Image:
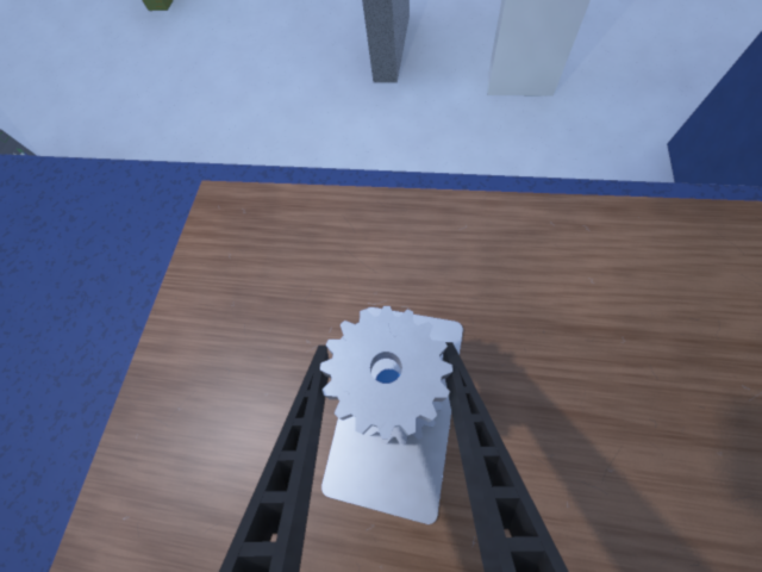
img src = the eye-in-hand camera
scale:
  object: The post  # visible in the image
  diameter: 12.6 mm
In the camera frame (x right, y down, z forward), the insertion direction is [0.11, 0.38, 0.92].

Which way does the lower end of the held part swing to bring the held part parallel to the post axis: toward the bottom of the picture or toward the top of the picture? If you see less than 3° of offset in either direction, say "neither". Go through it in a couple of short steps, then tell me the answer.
Lower end at [386, 373]
10 mm back along its center line: [386, 368]
If it were straight, that would be at [384, 369]
The difference has a component of 0.5 px toward the top of the picture
At about 2.41 px/mm, that's 0.5 / 2.41 = 0.2 mm
Its rear end leans asin(0.2 / 10) = 1° that way, so its lower end points toward the bottom of the picture
Answer: neither

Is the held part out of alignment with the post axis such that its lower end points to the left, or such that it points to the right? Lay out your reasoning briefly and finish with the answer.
Lower end at [386, 373]
10 mm back along its center line: [386, 368]
If it were straight, that would be at [384, 369]
The difference has a component of 2.1 px to the right
At about 2.38 px/mm, that's 2.1 / 2.38 = 0.9 mm
Its rear end leans asin(0.9 / 10) = 5° that way, so its lower end points to the left
Answer: Left

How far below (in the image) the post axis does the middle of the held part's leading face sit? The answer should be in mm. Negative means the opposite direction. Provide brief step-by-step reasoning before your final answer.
Lower end at [386, 373], post at [388, 382]
Gap along the axis ≈ 4.0 mm
Pushed straight on, it lands at [387, 374]
Its miss has a component of 7.7 px toward the top of the picture
Scale that way ≈ 2.25 px/mm
Offset = 7.7 / 2.25 = 3.4 mm
Answer: -3.4
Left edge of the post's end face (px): [374, 382]
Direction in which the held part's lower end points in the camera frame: [0.02, 0.40, 0.92]
